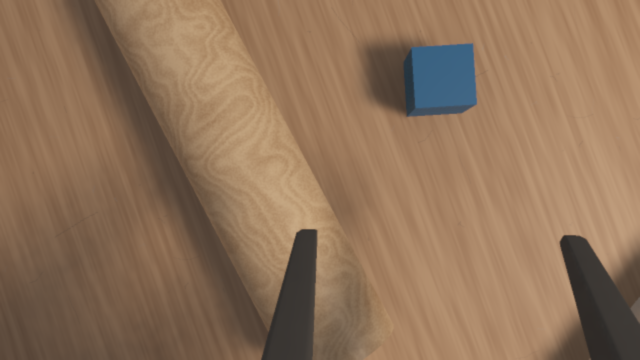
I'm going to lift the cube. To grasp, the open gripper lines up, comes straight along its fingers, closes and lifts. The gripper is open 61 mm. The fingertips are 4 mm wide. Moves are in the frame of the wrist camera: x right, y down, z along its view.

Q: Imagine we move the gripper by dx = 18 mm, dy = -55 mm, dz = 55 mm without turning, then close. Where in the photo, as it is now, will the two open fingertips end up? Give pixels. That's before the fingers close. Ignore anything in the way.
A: (367, 66) and (537, 68)

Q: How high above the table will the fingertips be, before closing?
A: 15 mm

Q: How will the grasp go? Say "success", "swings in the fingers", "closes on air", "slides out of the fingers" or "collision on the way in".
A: success

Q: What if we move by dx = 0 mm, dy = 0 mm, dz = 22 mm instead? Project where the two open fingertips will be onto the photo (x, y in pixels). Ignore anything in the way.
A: (317, 225) and (525, 230)

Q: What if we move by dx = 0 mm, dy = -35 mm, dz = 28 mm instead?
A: (317, 110) and (516, 113)

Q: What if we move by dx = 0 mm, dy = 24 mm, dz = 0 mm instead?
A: (317, 327) and (561, 334)
